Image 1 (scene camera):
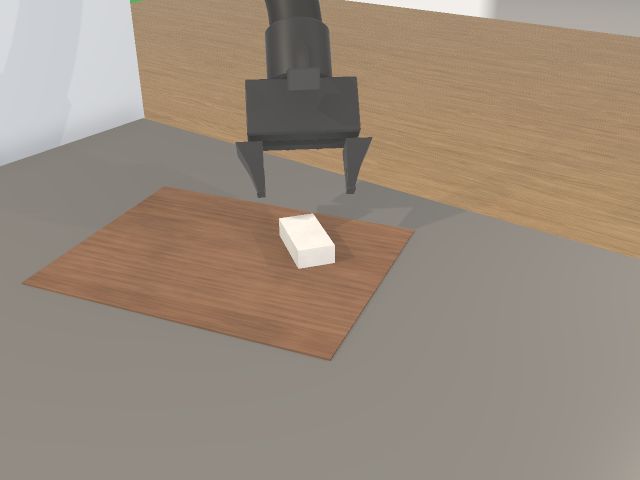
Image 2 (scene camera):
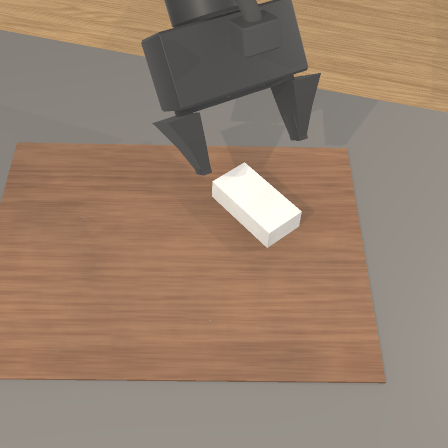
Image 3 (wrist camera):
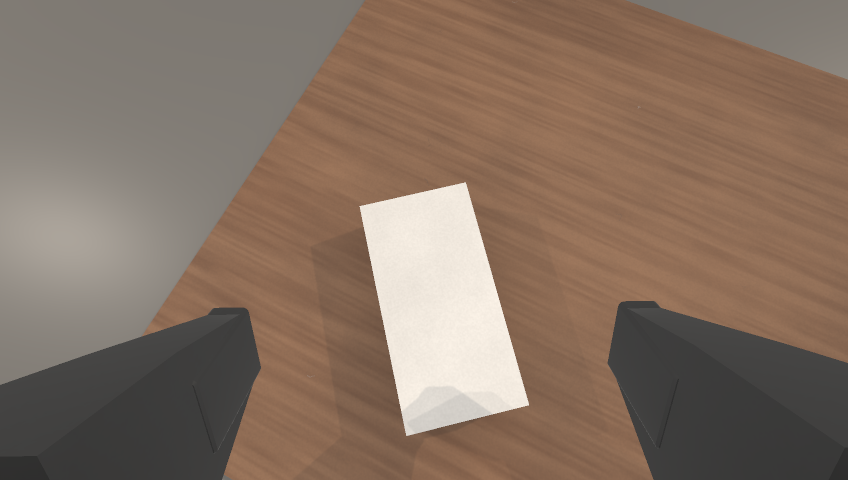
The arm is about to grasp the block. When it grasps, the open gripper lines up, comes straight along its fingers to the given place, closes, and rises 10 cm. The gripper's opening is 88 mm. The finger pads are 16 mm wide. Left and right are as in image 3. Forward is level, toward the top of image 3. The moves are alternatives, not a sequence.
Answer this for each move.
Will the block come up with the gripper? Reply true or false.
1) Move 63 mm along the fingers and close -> true
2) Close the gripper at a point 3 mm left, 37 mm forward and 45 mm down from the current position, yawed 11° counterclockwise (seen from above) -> true
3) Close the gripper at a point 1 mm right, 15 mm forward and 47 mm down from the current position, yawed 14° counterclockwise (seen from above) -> true
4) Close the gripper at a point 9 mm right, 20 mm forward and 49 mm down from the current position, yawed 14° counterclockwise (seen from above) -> true
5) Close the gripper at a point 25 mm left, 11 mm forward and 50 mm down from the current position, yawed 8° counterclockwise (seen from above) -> false
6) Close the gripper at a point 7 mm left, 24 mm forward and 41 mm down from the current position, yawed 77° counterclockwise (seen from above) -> false
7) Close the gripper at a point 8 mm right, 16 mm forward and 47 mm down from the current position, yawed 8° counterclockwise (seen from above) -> true
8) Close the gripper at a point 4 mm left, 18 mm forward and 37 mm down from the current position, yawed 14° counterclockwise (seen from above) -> true
